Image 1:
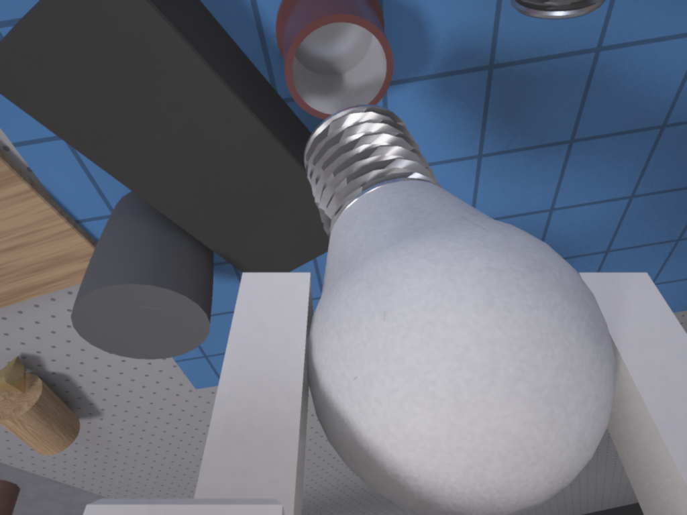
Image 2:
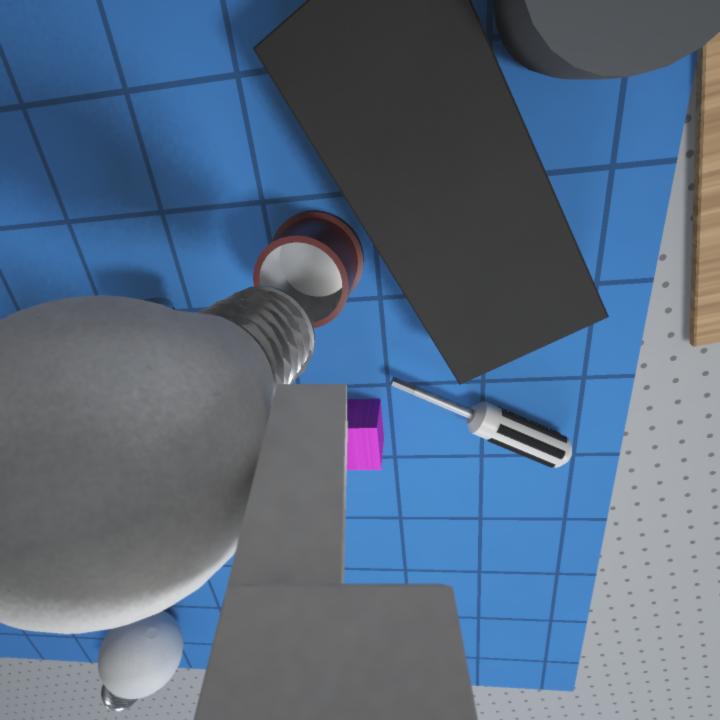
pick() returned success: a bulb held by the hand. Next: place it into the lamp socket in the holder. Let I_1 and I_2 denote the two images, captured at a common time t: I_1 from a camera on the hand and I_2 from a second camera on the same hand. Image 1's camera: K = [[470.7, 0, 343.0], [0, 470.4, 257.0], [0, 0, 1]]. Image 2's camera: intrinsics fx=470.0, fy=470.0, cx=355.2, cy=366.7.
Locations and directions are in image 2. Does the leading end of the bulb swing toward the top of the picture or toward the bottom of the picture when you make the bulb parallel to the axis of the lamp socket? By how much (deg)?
Up, 5°
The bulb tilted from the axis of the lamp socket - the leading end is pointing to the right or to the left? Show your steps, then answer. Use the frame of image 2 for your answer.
Leading end at x=270, y=333
50 mm back along its center line: x=137, y=434
If it were straight, that would be at x=186, y=461
The difference has a component of 46.9 px to the left
At about 5.86 px/mm, that's 46.9 / 5.86 = 8.0 mm
Its tail end leans asin(8.0 / 50) = 9° that way, so its leading end points to the right
So: Right
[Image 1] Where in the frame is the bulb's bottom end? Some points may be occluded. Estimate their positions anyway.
x=354, y=149
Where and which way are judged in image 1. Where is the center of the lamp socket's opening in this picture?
x=339, y=71
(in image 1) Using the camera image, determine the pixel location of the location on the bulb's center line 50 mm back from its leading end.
x=437, y=329
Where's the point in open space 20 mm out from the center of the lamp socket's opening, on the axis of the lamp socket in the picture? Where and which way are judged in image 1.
x=348, y=107
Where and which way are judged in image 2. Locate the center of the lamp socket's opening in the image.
x=300, y=284
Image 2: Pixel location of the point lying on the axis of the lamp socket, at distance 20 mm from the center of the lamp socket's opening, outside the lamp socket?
x=285, y=307
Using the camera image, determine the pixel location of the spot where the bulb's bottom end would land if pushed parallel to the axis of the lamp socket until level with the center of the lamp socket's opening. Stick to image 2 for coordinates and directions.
x=302, y=283
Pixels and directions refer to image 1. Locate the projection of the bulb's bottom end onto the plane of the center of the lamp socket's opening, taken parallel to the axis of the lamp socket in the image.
x=337, y=73
